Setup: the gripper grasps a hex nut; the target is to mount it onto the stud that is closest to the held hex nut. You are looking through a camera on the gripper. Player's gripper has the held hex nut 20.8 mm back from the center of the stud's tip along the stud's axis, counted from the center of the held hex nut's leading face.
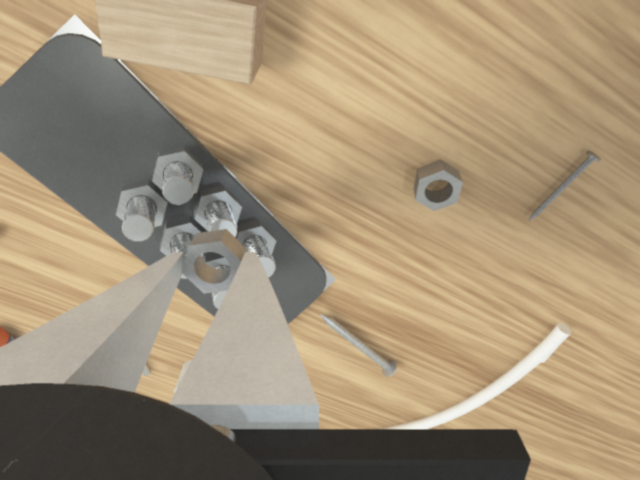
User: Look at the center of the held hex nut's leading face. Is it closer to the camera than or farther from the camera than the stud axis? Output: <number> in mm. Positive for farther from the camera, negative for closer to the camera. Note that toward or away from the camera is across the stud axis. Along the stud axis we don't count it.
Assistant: -2
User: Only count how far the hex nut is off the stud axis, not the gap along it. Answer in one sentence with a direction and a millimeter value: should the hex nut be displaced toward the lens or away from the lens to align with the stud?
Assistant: It should be displaced 2 mm away from the lens.
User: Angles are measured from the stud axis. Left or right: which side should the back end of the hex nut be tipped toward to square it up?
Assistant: Right
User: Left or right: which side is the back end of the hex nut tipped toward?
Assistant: Left
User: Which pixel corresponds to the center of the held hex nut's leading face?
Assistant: (218, 254)
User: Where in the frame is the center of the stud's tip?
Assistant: (223, 232)
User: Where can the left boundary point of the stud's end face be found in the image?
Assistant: (209, 235)
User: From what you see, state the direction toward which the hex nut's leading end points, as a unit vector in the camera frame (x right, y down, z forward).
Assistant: [0.00, -0.44, 0.90]
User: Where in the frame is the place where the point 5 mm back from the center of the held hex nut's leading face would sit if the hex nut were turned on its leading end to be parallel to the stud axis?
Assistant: (219, 261)
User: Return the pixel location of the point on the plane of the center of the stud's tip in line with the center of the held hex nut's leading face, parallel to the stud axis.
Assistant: (213, 229)
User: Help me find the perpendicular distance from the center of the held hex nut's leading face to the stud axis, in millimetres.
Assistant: 4
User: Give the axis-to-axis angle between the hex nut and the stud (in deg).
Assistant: 17
